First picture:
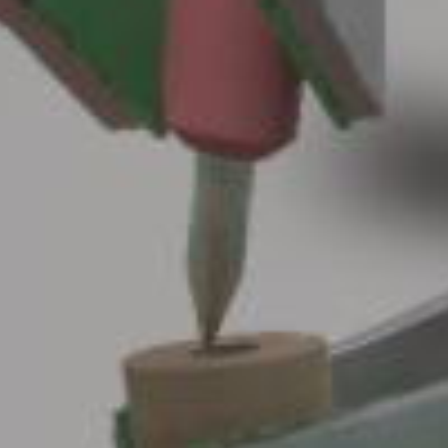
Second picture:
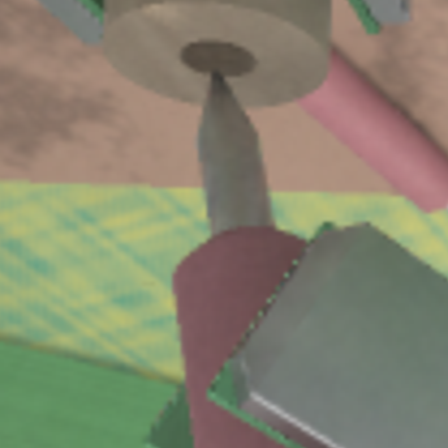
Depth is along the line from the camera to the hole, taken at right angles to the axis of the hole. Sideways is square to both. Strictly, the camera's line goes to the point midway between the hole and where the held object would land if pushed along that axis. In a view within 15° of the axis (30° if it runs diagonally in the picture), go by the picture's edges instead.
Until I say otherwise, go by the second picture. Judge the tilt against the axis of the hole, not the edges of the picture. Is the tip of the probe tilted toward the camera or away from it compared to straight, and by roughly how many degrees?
Away from the camera, 14°
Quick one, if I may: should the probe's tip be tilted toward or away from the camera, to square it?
Toward
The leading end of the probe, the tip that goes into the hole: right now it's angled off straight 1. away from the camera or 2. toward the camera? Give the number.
1
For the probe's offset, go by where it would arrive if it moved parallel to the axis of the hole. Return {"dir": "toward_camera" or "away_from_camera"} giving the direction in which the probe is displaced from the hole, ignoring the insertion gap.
{"dir": "away_from_camera"}
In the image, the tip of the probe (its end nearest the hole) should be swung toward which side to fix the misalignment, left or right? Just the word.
right
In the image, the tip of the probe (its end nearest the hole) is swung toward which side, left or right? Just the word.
left
